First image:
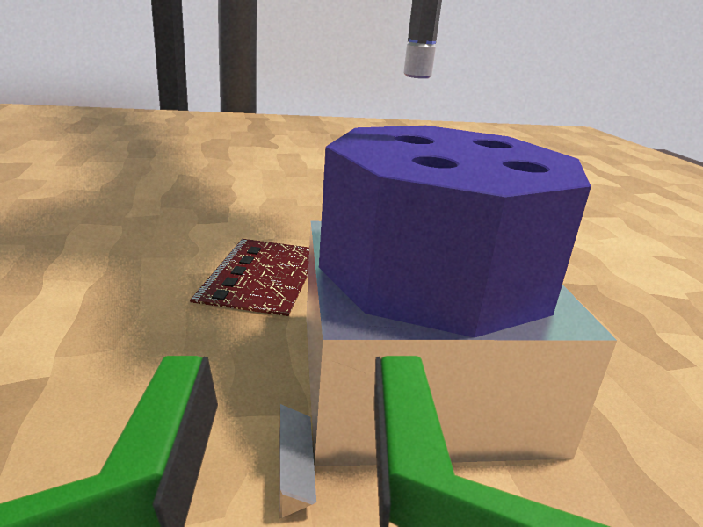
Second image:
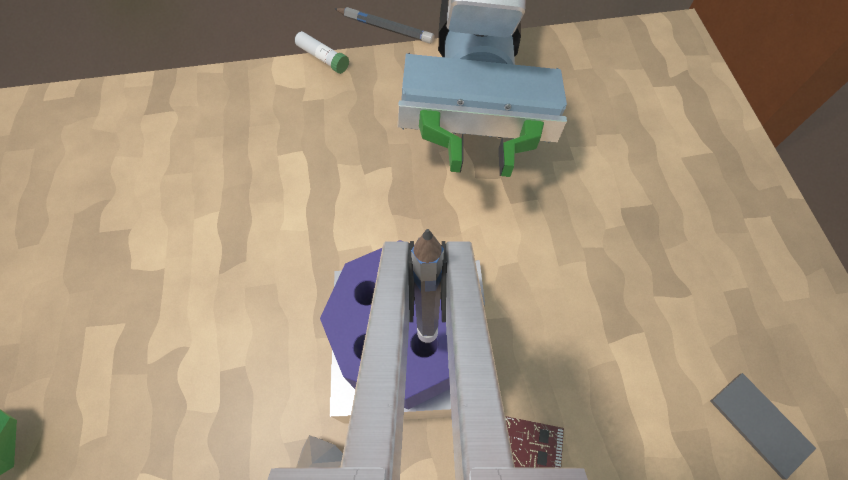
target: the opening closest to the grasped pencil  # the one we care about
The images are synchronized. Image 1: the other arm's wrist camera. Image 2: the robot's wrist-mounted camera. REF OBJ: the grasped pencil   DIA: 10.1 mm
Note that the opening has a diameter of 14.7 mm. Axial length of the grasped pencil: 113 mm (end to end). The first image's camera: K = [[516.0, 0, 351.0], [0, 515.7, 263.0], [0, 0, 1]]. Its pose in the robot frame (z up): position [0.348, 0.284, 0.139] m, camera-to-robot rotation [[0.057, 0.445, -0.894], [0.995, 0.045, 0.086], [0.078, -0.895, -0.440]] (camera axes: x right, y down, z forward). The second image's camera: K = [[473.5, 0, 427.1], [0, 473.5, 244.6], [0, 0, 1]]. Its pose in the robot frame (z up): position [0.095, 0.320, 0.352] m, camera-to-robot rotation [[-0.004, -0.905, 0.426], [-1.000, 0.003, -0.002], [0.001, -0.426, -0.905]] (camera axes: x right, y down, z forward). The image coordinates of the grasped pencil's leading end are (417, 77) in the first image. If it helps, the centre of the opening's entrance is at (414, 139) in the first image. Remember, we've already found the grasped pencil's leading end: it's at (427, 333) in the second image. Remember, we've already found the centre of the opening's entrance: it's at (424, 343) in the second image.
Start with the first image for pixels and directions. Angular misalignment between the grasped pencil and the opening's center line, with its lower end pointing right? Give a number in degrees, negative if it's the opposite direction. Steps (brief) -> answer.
Lower end at (417, 77)
20 mm back along its center line: (425, 14)
If it were straight, that would be at (425, 14)
The difference has a component of 0.0 px right
At about 2.96 px/mm, that's 0.0 / 2.96 = 0.0 mm
Its rear end leans asin(0.0 / 20) = 0° that way
Answer: 0
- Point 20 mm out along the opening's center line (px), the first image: (421, 83)
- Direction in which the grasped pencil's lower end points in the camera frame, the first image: [-0.08, 0.89, 0.44]
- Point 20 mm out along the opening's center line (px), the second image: (424, 334)
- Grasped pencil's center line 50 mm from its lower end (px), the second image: (427, 301)
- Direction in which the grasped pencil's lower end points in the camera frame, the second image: [0.00, 0.43, 0.90]
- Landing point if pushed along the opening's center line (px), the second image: (427, 343)
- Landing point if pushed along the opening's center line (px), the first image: (409, 138)
